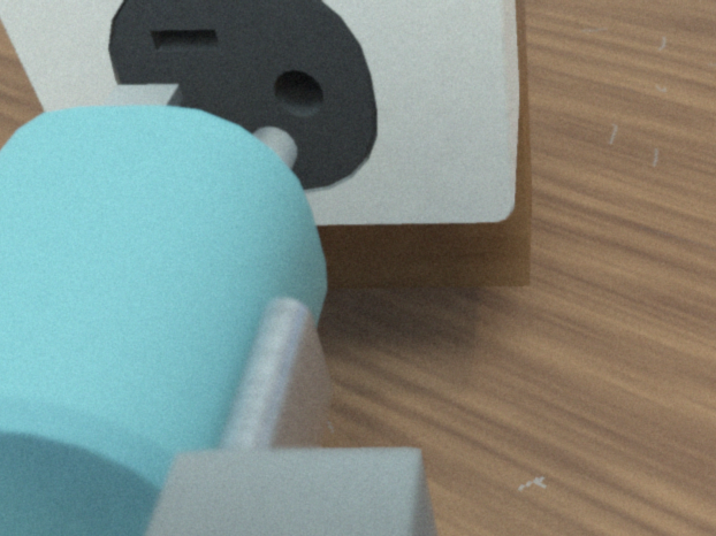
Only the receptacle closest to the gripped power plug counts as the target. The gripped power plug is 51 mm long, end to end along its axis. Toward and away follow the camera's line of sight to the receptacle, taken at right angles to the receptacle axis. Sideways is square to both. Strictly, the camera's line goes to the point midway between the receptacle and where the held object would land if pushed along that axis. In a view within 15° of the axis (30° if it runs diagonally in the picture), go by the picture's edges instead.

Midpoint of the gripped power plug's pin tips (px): (220, 145)
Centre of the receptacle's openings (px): (248, 94)
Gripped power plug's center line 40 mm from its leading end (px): (81, 425)
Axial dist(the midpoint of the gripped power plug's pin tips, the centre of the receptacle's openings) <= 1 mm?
No
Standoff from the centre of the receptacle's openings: 11.0 mm
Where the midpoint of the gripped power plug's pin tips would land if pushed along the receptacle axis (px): (244, 95)
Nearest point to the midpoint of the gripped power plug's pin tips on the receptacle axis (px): (223, 144)
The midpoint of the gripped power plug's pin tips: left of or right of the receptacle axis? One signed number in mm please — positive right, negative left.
-0.2
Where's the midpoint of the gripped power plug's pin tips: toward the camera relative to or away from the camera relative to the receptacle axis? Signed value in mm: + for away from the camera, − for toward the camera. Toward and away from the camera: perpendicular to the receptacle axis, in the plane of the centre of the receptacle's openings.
0.3
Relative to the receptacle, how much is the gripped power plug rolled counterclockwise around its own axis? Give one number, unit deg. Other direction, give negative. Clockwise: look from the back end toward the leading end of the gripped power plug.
0
